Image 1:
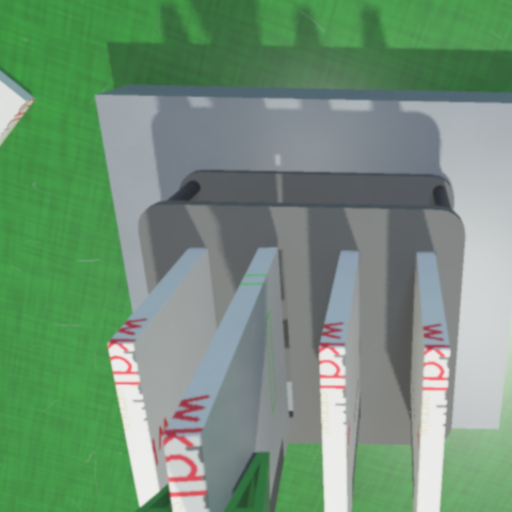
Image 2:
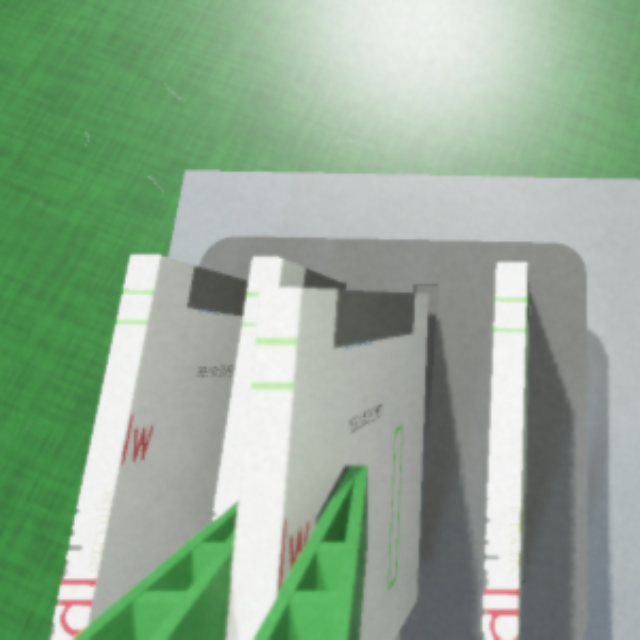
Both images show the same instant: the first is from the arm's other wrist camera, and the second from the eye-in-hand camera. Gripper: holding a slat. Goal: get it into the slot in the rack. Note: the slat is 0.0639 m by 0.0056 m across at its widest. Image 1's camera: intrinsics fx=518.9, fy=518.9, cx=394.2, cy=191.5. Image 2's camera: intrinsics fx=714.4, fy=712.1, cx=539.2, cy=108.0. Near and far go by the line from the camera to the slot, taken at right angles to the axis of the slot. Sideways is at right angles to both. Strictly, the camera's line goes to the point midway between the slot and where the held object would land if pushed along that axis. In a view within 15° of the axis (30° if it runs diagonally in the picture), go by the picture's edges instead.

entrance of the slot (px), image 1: (279, 338)
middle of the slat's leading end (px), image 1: (275, 343)
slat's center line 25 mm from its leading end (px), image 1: (260, 394)
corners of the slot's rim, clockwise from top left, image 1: (263, 249), (283, 249), (293, 417), (275, 417)
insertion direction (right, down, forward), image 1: [0.00, -0.34, 0.94]
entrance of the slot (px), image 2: (416, 424)
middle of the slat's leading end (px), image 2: (411, 438)
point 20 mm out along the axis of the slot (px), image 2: (401, 431)
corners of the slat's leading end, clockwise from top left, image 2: (405, 293), (428, 293), (417, 599), (391, 598)
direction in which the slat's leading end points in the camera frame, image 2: [0.07, 0.26, 0.96]
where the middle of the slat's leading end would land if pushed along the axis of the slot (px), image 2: (415, 436)
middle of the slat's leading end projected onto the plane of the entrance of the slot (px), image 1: (279, 332)
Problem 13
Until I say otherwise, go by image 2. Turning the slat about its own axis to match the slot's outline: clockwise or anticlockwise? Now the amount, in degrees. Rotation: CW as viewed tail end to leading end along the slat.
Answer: 1.2 deg clockwise
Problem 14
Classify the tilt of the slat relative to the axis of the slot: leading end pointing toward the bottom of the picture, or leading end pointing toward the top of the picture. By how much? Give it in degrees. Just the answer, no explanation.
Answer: 4.6 deg up
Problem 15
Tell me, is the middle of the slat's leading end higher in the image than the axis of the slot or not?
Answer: no
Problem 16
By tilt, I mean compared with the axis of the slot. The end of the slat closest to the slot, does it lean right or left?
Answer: It leans right.
